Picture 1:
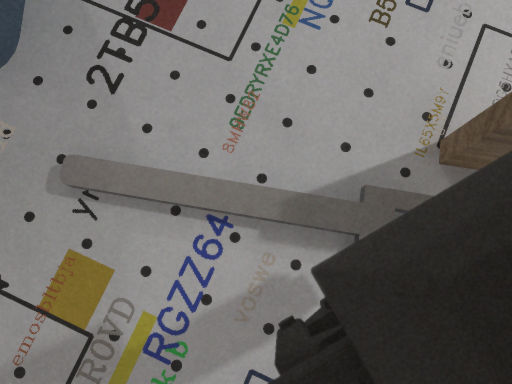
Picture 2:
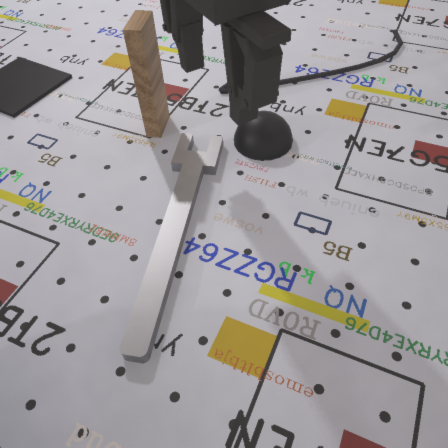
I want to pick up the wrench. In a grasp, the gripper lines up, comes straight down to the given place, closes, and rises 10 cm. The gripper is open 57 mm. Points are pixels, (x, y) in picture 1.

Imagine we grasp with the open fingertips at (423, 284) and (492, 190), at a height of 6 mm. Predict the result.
A finger hits the tall wooden block on the way in.
